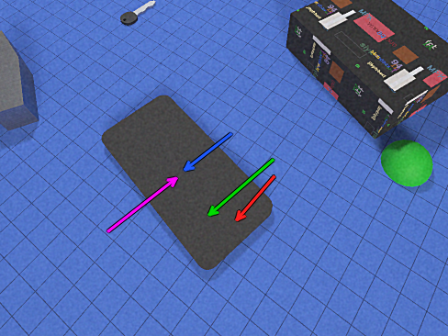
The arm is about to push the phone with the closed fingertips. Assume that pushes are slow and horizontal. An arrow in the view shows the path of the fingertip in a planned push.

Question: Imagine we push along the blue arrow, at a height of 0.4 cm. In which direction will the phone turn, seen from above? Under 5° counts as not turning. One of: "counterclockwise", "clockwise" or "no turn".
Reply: no turn
